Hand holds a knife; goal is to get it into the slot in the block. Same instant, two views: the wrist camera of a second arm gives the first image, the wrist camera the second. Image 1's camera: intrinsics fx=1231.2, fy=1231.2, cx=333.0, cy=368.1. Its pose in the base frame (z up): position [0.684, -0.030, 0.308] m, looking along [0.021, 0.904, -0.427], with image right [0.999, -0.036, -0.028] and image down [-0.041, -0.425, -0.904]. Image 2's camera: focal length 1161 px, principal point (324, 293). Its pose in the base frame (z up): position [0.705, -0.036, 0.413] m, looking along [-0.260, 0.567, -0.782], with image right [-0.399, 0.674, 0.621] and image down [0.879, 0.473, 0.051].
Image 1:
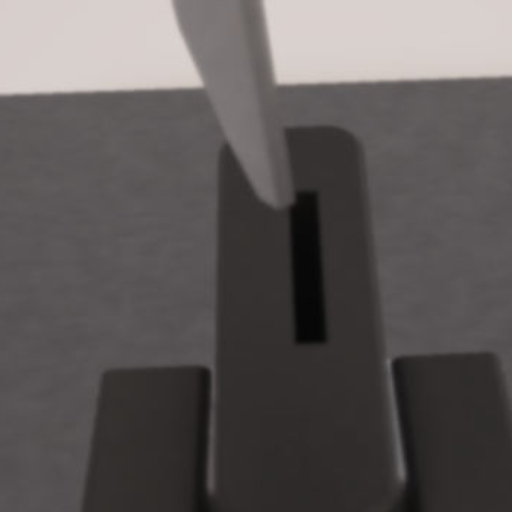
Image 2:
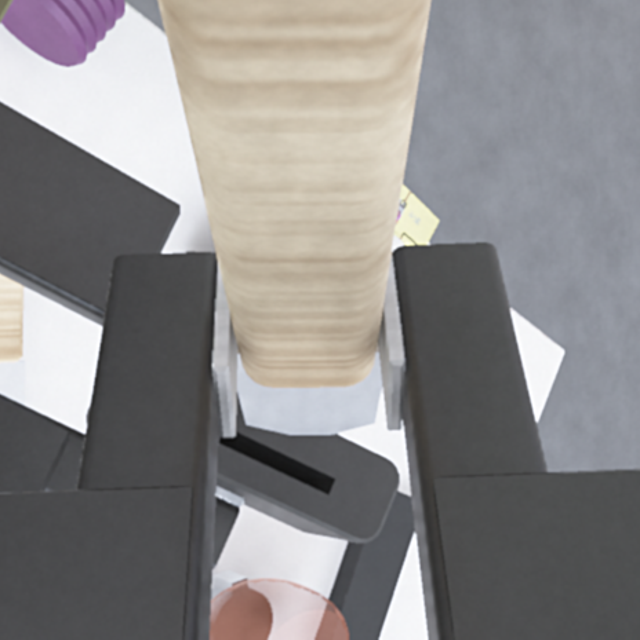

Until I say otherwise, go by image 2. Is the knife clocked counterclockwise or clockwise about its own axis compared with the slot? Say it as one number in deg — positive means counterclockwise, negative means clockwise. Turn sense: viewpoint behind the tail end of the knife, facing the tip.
23
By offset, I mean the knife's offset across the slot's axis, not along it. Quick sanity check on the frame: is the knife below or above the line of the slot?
Above
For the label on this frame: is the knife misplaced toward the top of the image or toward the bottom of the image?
Top
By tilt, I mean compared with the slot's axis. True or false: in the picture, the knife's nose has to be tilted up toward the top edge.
True
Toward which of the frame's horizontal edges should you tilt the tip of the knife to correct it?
Toward the top edge
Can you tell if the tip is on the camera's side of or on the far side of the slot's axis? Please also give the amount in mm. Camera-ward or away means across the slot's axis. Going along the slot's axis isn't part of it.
Far side, 2.3 mm
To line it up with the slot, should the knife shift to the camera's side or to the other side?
the camera's side
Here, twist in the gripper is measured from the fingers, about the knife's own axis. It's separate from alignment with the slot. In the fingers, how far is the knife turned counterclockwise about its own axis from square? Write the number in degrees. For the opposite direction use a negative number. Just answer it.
-2
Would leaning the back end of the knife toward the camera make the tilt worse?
Yes
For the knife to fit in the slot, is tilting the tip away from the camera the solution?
No
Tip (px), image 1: (247, 166)
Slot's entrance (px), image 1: (306, 263)
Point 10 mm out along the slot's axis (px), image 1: (303, 174)
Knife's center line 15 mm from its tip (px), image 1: (222, 57)
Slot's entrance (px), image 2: (277, 461)
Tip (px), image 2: (311, 432)
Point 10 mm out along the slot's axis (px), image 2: (295, 460)
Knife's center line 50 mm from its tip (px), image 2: (307, 326)
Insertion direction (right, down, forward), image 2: [-0.30, 0.14, 0.94]
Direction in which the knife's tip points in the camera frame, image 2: [0.00, 0.34, 0.94]
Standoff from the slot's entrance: 10.9 mm
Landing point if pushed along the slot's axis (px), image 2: (290, 434)
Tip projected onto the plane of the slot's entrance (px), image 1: (254, 264)
